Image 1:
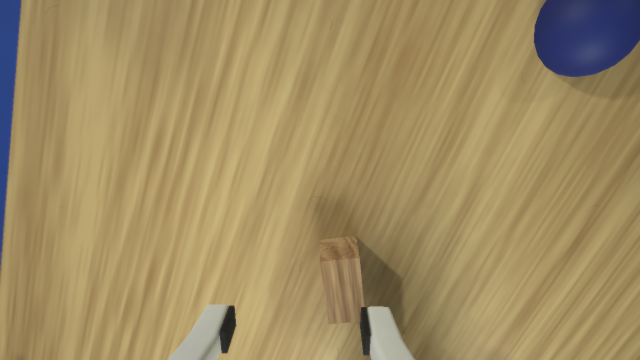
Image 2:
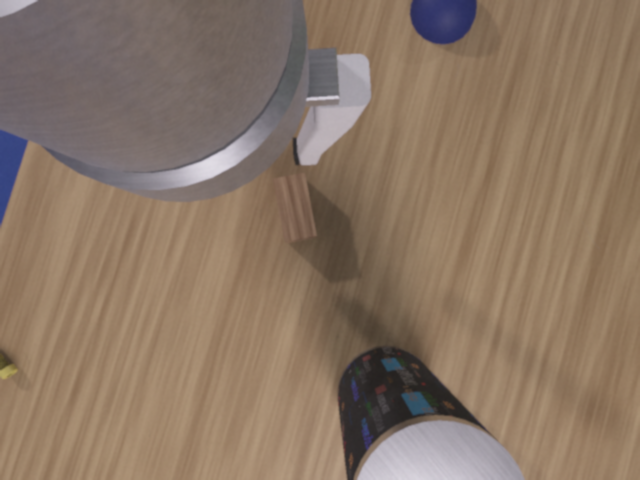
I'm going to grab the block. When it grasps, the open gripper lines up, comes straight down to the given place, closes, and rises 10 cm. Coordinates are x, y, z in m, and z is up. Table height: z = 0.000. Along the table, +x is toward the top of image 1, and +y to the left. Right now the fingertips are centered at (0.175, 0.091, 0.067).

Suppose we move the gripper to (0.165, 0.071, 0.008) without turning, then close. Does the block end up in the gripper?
Yes.
